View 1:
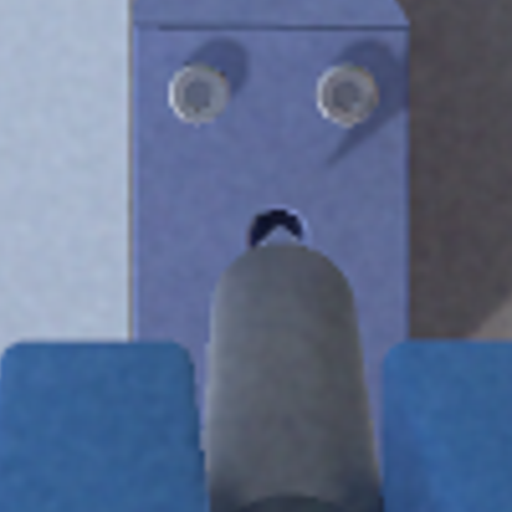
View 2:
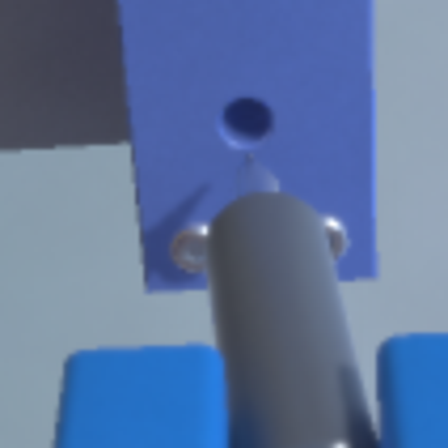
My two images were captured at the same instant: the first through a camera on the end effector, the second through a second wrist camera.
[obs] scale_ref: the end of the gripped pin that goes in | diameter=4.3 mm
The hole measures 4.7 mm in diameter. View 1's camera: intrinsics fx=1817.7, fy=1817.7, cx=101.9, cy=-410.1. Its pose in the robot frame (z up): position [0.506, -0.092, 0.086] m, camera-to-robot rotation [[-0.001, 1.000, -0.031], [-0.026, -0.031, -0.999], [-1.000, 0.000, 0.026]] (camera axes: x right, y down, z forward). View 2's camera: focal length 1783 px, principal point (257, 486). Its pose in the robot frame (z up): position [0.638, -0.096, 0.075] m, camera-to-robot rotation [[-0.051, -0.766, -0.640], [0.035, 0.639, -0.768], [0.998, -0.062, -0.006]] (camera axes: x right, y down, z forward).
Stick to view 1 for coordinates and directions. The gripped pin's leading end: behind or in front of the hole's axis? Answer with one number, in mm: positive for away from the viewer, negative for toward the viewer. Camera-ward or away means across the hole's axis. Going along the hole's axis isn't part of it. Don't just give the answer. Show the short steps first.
View 1: tip at (280, 229), hole at (278, 238)
View 2: tip at (248, 156), hole at (246, 123)
Let g be the gap along the axis, d the offset away from view 1's camera, and s the offset to the right in view 1
s ≈ 0.3 mm
In view 1 it looks -0.7 mm out along the axis: 0.35 g + 0.94 d = -0.7
In view 2 it looks 3.0 mm out along the axis: 0.44 g - 0.88 d + 0.17 s = 3.0
Solving: g = 3.0 mm, d = -1.9 mm
=> -1.9
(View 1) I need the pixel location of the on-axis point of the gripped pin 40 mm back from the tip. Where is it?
(289, 470)
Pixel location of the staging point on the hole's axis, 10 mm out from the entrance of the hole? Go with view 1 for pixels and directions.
(287, 284)
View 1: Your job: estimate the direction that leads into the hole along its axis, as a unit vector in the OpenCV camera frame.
[0.03, 0.00, 1.00]
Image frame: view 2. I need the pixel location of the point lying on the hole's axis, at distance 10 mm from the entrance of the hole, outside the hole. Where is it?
(249, 174)
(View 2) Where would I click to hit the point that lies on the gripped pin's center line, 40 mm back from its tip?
(293, 398)
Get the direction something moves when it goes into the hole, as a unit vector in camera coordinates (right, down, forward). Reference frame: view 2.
[-0.03, -0.61, 0.79]
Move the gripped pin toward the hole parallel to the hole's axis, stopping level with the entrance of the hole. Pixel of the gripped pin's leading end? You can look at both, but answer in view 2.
(247, 141)
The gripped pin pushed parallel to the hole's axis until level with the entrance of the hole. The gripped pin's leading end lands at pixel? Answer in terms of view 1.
(277, 216)
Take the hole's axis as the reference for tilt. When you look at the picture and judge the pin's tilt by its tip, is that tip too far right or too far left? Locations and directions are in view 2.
The tip is too far left.
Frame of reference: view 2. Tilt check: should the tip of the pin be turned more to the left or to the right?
right
